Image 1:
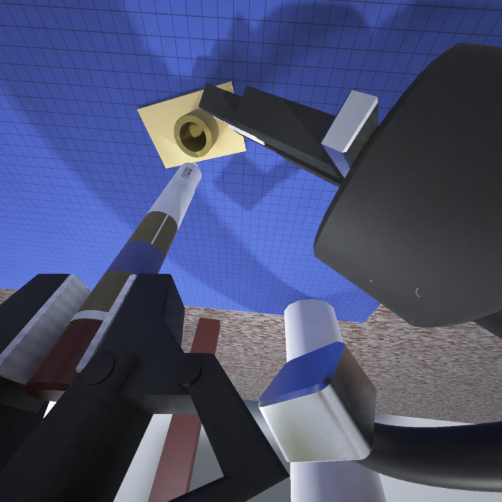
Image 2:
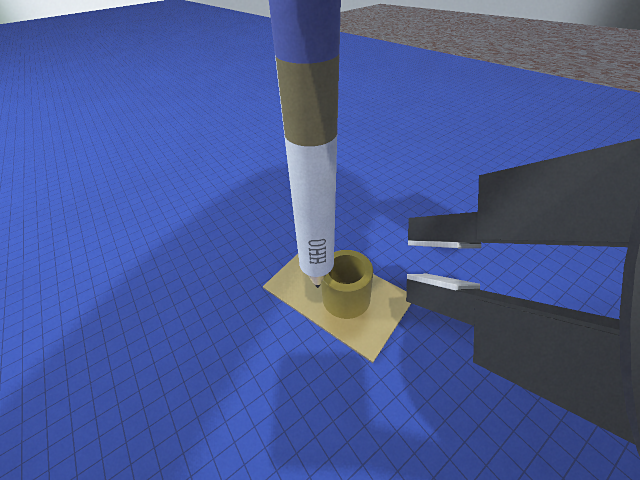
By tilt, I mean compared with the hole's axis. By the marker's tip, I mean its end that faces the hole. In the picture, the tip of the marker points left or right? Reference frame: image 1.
left
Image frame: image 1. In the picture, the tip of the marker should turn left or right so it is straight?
right
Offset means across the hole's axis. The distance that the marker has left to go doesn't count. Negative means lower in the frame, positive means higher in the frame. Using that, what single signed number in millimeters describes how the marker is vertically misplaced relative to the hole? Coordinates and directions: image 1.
-17.4 mm
